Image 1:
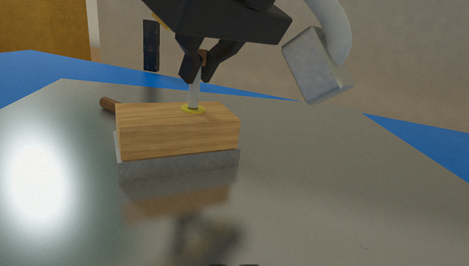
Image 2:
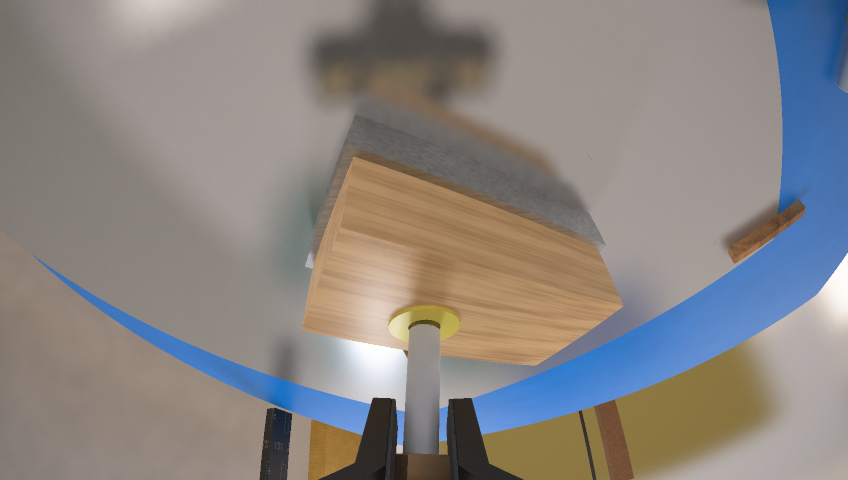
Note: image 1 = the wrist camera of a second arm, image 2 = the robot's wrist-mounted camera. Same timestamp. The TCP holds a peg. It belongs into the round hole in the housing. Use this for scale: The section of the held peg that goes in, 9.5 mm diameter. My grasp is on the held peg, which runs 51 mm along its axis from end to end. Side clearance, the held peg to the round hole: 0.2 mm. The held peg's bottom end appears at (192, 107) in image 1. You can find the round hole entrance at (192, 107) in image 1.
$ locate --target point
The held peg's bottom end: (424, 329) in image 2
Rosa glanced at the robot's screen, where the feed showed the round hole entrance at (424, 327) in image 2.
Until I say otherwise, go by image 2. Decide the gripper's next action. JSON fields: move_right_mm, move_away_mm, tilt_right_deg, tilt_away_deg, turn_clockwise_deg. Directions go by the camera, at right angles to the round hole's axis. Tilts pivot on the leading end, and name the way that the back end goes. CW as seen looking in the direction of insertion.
{"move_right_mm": -0.1, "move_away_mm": 0.0, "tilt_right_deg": 5, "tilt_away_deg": -4, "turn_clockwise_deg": 0}
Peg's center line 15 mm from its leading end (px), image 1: (194, 90)
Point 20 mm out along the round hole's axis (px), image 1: (194, 86)
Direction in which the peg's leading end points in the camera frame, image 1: [-0.12, 0.94, 0.31]
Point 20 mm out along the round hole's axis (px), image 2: (428, 389)
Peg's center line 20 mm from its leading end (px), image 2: (422, 393)
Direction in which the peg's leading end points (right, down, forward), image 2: [0.03, -0.78, 0.63]
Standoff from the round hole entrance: 0.6 mm
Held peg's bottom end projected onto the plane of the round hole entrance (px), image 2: (424, 327)
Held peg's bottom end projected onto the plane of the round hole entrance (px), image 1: (192, 107)
